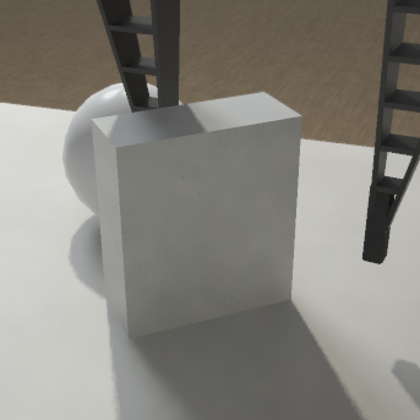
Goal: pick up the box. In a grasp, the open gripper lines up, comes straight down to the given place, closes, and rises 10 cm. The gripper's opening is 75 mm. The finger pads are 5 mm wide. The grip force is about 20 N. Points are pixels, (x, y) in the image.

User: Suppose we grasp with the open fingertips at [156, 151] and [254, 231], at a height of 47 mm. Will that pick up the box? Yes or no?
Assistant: Yes
